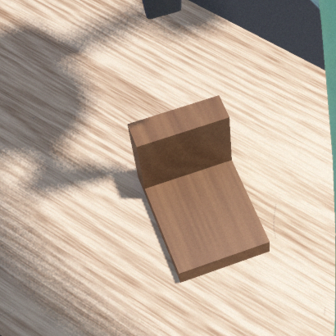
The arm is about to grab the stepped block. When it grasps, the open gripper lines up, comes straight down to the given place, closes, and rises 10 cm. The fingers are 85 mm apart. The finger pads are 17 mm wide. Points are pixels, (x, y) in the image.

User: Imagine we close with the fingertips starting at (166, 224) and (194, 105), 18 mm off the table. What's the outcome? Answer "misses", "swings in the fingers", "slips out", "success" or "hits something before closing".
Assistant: success
